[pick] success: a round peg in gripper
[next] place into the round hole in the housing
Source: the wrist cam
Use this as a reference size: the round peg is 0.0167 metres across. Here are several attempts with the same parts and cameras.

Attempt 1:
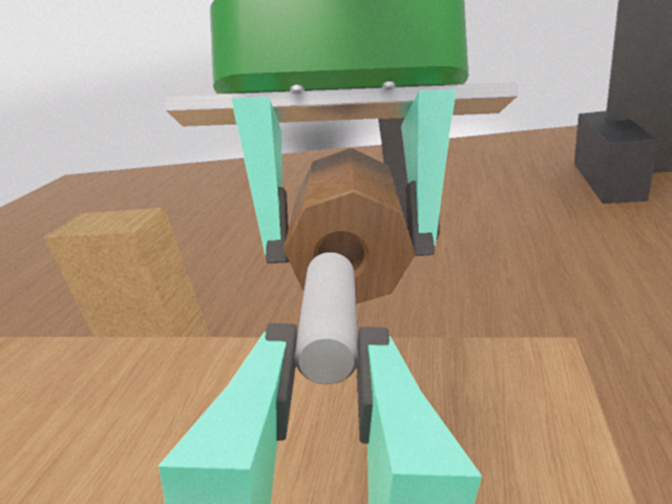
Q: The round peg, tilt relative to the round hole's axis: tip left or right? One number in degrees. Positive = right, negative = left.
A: 0
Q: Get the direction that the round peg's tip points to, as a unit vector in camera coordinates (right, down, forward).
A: [-0.01, -0.40, 0.92]
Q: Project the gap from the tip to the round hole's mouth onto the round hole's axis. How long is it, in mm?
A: 7 mm

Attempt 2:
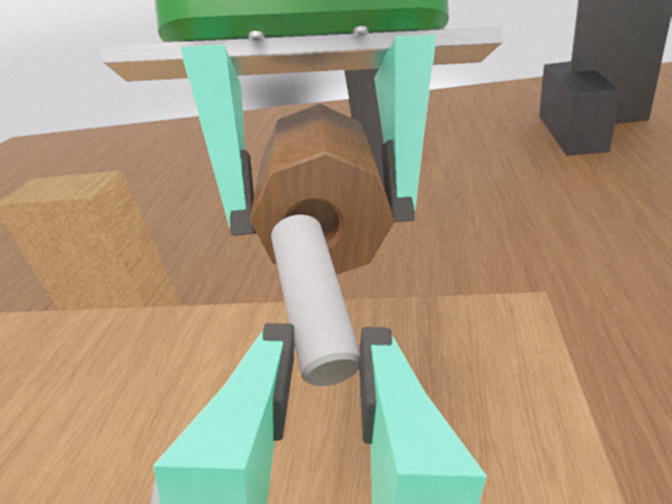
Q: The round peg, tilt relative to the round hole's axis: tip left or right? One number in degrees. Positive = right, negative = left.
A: -11
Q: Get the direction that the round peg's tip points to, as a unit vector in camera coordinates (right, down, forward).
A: [-0.25, -0.74, 0.63]
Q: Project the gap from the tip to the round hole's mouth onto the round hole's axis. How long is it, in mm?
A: 3 mm

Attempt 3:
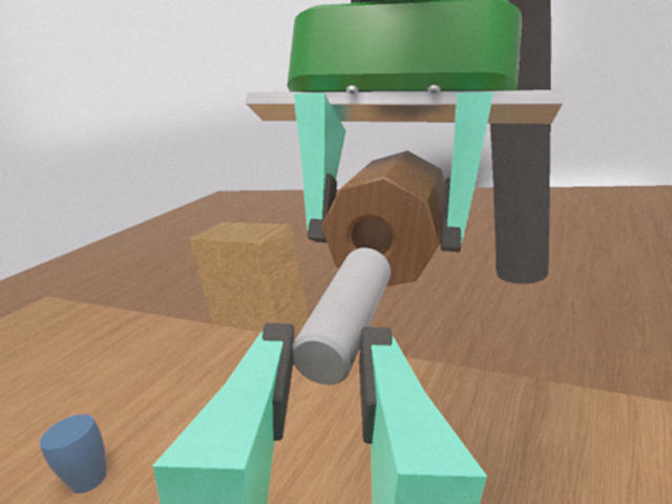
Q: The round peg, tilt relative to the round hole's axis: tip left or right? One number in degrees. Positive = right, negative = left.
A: 0
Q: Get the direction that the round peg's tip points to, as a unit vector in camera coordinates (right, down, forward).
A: [0.28, -0.44, 0.85]
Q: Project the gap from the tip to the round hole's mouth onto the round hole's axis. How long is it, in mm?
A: 27 mm

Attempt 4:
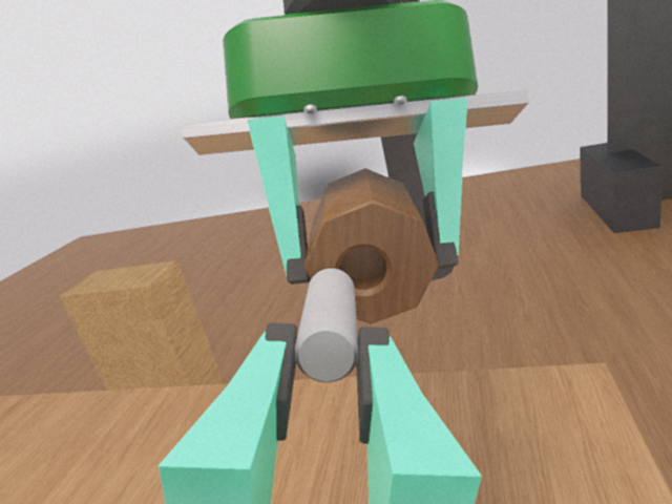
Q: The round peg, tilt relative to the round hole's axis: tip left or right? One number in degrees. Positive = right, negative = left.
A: 0
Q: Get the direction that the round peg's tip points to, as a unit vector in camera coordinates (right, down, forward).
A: [0.00, -0.25, 0.97]
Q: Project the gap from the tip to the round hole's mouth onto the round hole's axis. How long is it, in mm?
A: 2 mm

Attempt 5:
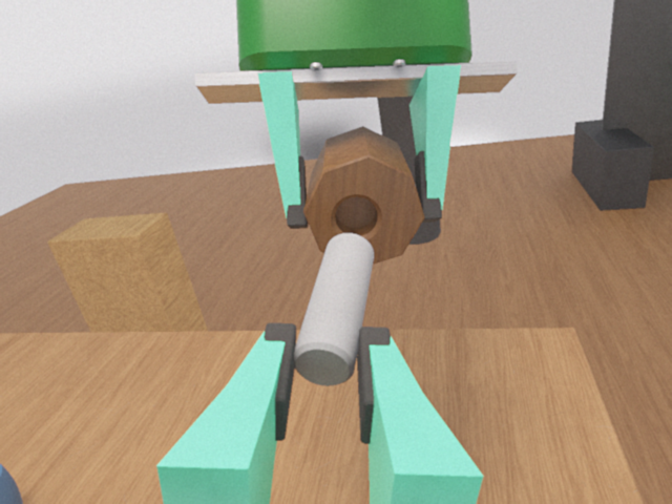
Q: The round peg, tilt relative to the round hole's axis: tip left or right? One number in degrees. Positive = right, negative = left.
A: +9
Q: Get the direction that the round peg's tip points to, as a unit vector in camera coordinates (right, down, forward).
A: [0.15, -0.58, 0.80]
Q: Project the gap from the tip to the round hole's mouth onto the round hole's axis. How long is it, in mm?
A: 29 mm

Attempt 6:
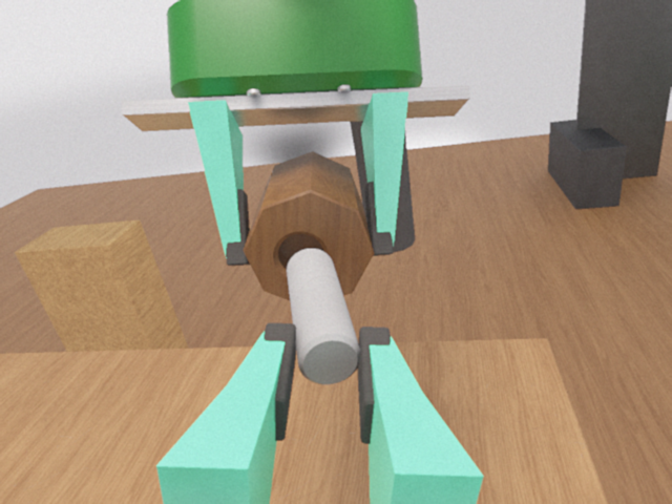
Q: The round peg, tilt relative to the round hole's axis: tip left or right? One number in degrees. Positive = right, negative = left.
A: -7
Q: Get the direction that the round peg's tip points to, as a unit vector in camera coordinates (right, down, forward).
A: [-0.17, -0.44, 0.88]
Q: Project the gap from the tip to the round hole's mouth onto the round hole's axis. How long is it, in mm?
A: 10 mm

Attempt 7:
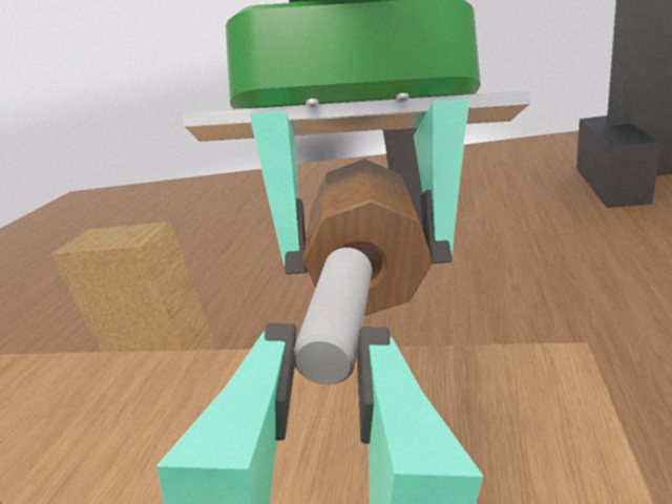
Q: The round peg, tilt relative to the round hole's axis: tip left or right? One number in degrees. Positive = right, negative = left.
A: +8
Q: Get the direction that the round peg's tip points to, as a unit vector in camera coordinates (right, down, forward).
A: [0.13, -0.44, 0.89]
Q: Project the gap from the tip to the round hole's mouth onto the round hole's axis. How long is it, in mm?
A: 7 mm

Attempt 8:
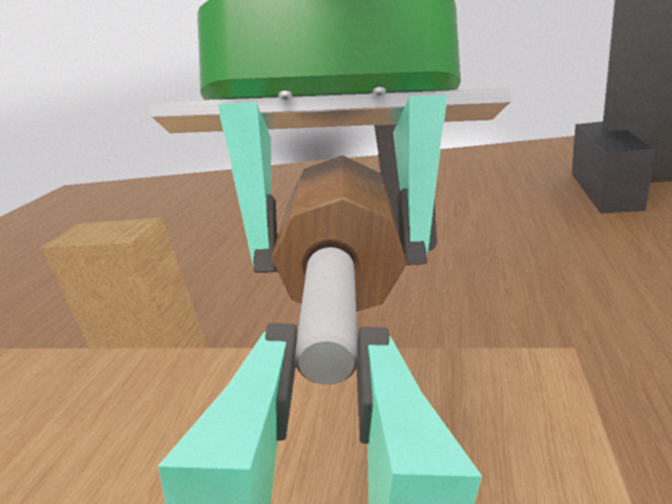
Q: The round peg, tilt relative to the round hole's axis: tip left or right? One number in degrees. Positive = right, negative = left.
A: 0
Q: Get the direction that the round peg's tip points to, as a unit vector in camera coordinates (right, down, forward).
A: [-0.01, -0.44, 0.90]
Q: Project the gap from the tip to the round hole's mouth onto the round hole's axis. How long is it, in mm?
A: 1 mm
